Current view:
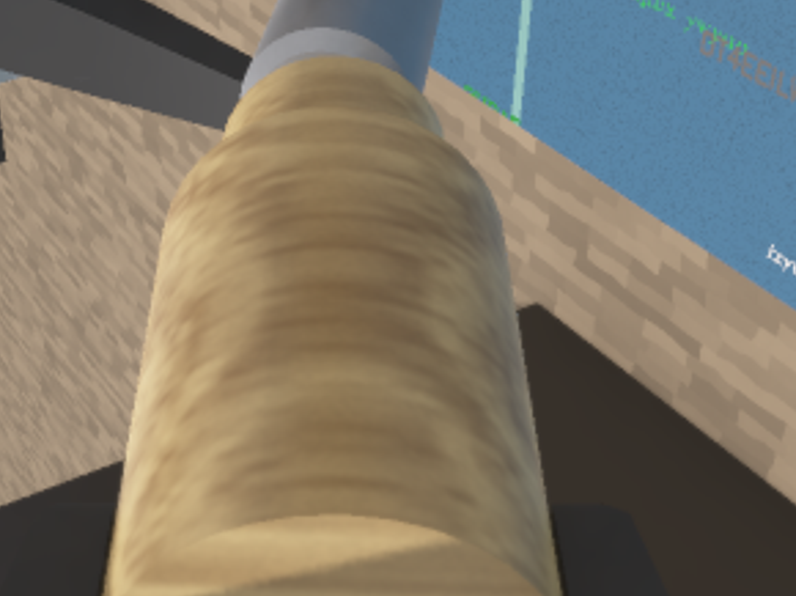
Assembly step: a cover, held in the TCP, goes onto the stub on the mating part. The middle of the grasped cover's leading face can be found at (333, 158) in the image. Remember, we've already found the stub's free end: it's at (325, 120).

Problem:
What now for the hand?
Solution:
Swing the cover's tail end 8° left, pivoting on its leading end. Move the cover 2.3 mm left and 0.8 mm farther from the camera. Then guide it straight on.

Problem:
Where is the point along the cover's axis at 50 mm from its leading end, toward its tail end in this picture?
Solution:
(332, 443)

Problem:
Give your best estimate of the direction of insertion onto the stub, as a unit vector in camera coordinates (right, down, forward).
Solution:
[0.16, -0.63, 0.76]

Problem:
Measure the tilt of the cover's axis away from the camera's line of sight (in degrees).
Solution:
30°

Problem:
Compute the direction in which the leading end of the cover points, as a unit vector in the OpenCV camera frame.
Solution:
[0.01, -0.65, 0.76]

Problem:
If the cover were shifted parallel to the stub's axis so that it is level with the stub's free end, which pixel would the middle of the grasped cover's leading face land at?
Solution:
(344, 120)
